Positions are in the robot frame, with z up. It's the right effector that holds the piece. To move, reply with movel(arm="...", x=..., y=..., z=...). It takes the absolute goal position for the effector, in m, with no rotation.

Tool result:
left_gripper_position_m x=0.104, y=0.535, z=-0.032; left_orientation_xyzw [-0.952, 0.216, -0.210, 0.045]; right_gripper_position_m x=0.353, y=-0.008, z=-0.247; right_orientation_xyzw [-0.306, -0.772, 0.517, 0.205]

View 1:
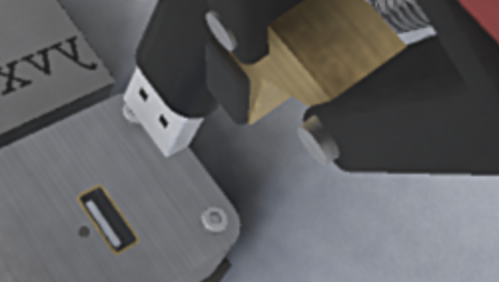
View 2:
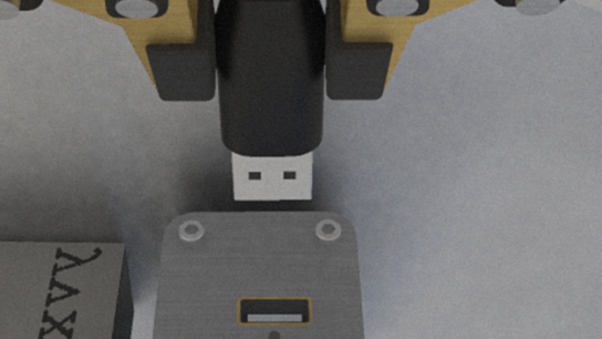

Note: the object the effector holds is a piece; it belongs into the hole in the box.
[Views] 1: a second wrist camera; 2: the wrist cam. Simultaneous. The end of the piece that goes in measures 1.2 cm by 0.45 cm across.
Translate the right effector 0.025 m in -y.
movel(arm="right", x=0.353, y=-0.033, z=-0.247)
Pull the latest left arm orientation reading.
[-0.952, 0.216, -0.210, 0.045]
